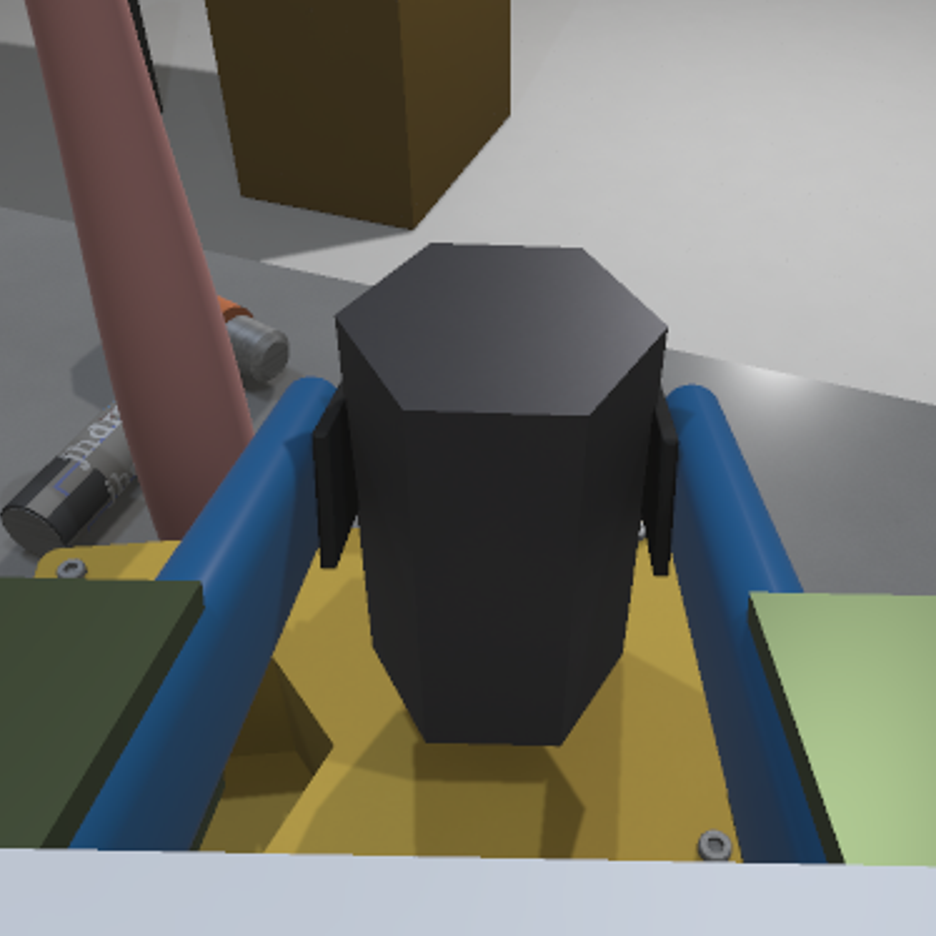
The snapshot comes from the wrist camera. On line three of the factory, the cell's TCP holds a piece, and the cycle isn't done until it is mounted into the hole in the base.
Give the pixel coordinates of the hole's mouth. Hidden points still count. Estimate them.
[195, 758]

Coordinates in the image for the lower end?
[497, 650]

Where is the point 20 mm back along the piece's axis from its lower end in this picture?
[499, 540]

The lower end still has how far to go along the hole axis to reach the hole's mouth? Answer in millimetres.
8.9 mm

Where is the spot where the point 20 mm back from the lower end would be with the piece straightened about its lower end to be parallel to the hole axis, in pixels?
[496, 540]

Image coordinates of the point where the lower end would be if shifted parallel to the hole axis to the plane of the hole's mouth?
[498, 692]

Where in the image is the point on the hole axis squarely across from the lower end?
[181, 716]

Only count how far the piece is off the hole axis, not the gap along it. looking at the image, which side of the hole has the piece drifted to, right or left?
right

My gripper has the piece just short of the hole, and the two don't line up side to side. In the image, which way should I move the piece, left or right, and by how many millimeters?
Left, 38.4 mm

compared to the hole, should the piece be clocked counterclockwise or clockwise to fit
counterclockwise

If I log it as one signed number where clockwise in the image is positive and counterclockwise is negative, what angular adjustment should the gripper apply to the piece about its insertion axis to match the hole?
-7°
